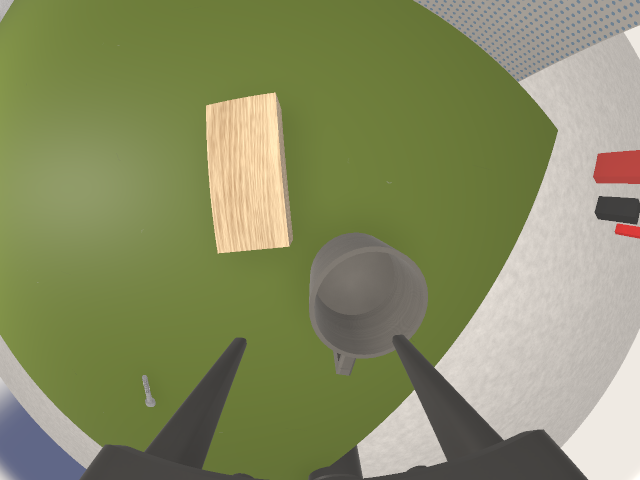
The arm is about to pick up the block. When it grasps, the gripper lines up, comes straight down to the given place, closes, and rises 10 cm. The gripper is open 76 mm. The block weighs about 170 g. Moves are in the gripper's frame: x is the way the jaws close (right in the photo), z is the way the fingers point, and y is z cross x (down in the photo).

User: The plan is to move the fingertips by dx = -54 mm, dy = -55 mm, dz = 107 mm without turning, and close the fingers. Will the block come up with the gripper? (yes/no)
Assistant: yes

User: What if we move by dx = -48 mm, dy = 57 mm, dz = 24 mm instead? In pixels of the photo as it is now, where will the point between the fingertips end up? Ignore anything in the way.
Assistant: (251, 391)

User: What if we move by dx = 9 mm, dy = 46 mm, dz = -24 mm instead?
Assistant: (339, 435)

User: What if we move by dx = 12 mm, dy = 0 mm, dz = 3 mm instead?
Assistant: (342, 339)

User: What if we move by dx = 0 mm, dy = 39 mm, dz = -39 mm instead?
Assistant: (322, 450)
